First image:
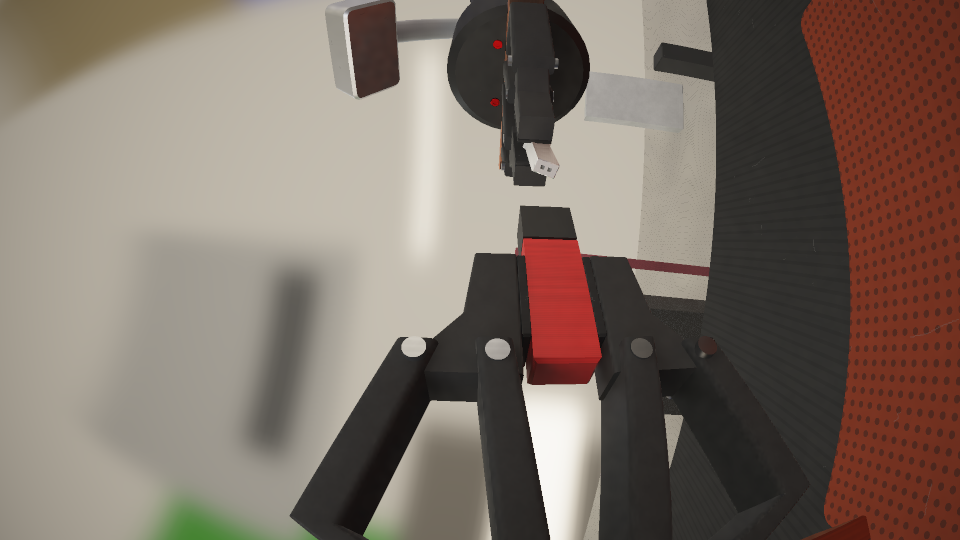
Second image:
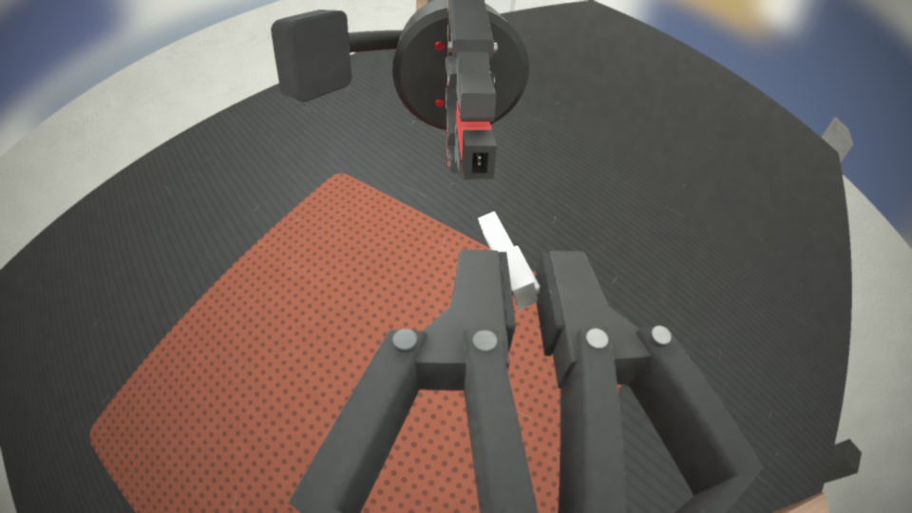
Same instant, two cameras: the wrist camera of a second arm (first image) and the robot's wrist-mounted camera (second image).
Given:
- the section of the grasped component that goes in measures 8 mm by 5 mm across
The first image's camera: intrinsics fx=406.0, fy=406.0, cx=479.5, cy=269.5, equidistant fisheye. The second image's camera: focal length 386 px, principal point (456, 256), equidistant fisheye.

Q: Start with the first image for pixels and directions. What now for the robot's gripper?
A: Swing the grasped component's rear end 3 degrees right and 12 degrees towards the camera, pivoting on its tip. Twist it 18 degrees clockwise, as seen from its rear end. Move the grasped component 0.4 cm left and 0.1 cm towards the camera. Then slide it straight in.

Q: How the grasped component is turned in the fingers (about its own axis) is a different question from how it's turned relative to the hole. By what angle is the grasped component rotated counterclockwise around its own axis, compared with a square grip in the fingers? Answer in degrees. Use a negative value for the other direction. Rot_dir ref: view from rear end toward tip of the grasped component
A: 18
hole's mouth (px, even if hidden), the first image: (542, 221)
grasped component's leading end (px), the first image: (545, 168)
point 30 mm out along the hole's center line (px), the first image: (533, 164)
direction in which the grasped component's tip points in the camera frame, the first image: [-0.02, 0.56, -0.83]
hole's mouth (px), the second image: (480, 163)
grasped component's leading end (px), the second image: (489, 223)
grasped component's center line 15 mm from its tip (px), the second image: (507, 259)
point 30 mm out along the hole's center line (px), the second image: (491, 218)
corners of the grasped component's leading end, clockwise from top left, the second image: (477, 217), (493, 211), (499, 229), (484, 235)
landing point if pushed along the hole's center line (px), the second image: (479, 172)
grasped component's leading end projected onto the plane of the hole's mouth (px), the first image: (557, 221)
